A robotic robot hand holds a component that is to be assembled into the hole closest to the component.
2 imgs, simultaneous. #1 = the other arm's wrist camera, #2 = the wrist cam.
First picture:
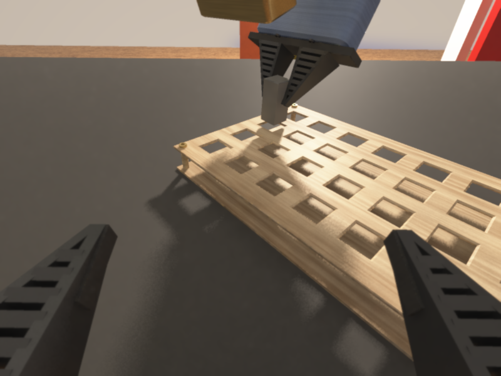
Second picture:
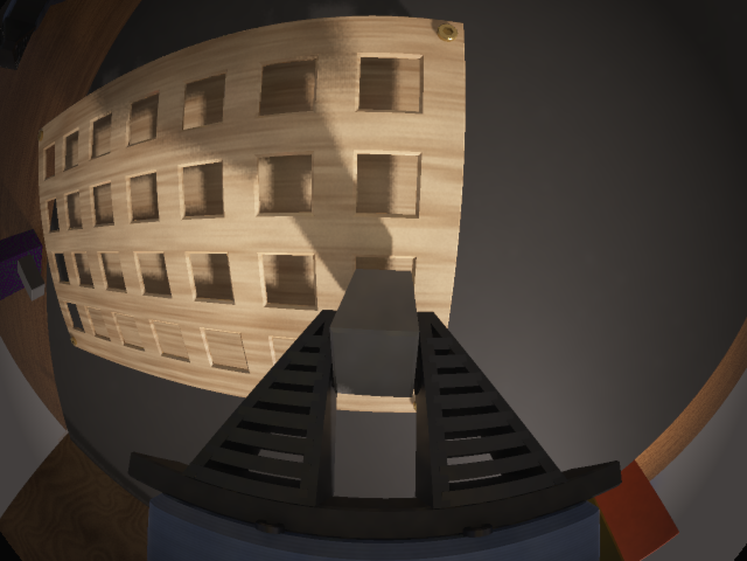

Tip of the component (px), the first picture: (273, 120)
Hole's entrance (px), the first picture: (272, 125)
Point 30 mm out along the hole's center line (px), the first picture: (274, 90)
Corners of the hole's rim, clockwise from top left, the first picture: (258, 124), (271, 119), (286, 125), (272, 131)
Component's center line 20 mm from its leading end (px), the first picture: (275, 98)
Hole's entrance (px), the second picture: (383, 285)
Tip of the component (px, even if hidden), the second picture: (383, 294)
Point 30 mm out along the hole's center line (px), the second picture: (382, 335)
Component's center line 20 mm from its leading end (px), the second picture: (378, 327)
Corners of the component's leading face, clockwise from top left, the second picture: (358, 270), (408, 272), (406, 317), (358, 315)
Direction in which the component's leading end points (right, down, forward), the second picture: [0.07, -0.31, 0.95]
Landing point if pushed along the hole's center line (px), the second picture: (383, 289)
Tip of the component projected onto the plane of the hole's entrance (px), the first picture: (273, 124)
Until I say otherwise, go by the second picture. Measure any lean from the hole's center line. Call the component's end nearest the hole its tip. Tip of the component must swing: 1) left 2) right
1
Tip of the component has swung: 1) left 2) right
2
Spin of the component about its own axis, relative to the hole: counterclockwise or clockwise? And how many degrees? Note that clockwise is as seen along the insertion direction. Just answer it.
1 deg counterclockwise
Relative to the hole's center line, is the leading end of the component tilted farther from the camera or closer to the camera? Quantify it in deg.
0 deg
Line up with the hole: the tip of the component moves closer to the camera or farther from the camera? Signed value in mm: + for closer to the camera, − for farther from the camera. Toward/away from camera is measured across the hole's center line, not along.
1.4
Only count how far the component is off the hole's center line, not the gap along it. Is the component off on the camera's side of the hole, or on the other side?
the other side
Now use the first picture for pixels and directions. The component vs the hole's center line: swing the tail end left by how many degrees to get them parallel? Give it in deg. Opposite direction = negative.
2
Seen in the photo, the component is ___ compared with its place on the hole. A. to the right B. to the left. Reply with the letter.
A
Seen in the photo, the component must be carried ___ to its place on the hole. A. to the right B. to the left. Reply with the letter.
B
